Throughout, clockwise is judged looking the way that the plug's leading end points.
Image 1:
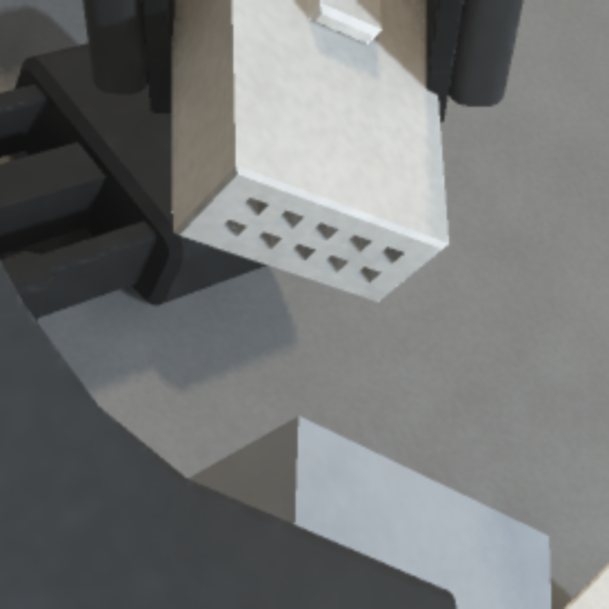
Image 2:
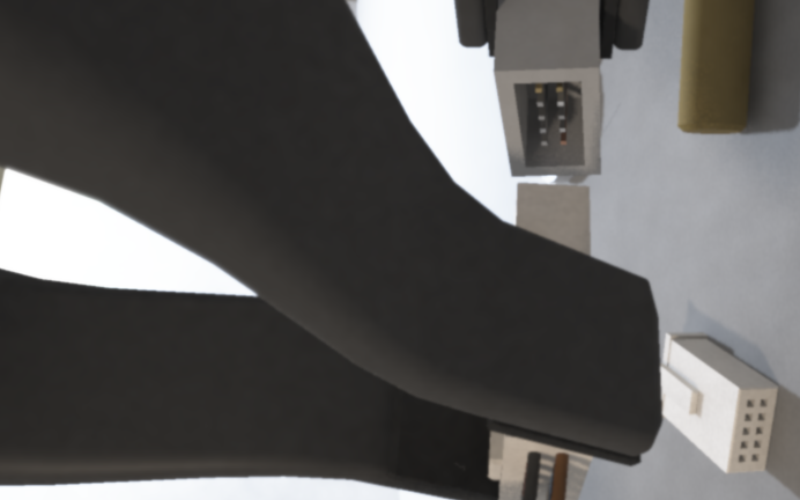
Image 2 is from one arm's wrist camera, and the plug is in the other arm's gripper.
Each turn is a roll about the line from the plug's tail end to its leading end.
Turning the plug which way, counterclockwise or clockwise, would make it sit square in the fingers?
clockwise
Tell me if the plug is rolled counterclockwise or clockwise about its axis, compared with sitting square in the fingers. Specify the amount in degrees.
32° counterclockwise
